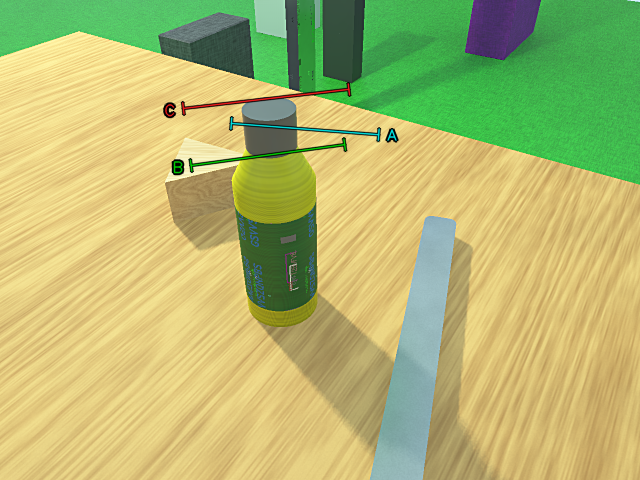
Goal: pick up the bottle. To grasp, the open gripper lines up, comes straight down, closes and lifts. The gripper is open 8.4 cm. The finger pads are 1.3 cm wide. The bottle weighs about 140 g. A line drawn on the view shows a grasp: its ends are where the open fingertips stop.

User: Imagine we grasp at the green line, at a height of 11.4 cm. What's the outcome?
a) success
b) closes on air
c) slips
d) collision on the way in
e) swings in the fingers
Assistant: a
